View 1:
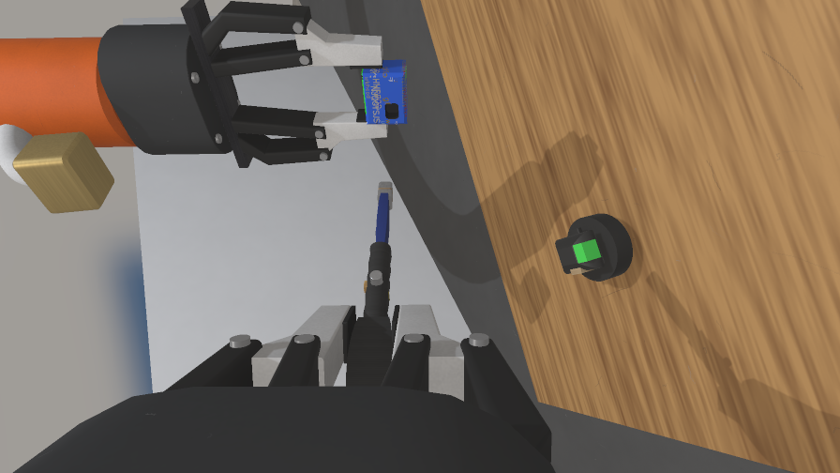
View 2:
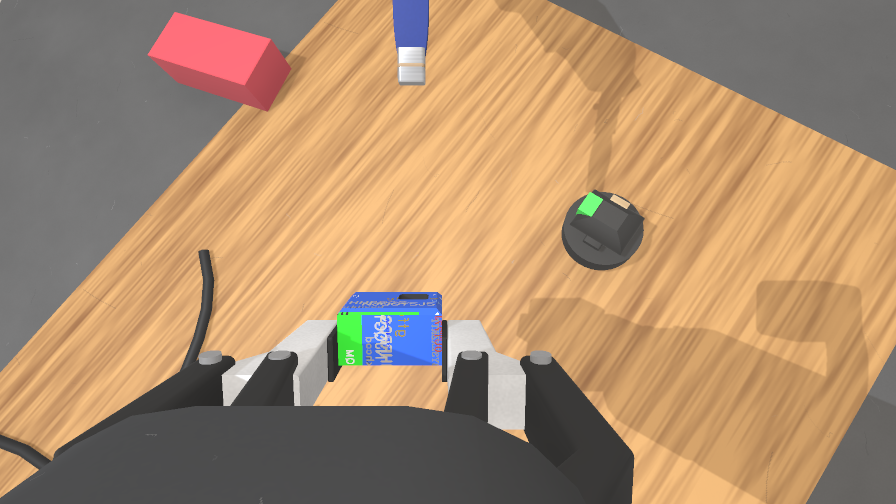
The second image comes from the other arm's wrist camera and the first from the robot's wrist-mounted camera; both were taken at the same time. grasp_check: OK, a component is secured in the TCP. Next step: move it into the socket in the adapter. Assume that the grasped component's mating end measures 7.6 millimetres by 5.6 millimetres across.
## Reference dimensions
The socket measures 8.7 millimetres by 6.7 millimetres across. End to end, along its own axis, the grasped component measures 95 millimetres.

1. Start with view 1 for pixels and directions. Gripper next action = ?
It's lined up and straight, so push it straight in.
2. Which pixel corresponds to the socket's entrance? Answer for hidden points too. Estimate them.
(391, 111)
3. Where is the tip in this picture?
(385, 188)
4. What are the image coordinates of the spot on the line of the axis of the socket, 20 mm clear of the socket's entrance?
(390, 132)
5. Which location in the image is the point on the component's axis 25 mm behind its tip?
(382, 230)
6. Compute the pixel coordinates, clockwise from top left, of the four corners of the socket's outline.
(384, 103), (398, 103), (398, 118), (386, 118)
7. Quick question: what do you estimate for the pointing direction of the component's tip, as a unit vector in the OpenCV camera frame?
[0.00, -0.71, 0.71]
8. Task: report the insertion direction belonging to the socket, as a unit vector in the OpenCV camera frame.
[0.00, -0.71, 0.71]
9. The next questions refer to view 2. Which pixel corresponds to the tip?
(411, 83)
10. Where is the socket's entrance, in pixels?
(413, 296)
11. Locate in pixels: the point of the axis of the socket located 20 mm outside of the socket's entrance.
(413, 230)
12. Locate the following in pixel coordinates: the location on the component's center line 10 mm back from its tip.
(411, 46)
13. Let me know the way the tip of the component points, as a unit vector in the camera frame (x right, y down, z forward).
[0.00, 0.99, 0.14]
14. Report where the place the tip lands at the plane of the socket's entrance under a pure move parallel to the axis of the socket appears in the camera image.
(413, 296)
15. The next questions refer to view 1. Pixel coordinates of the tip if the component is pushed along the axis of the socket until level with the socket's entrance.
(391, 111)
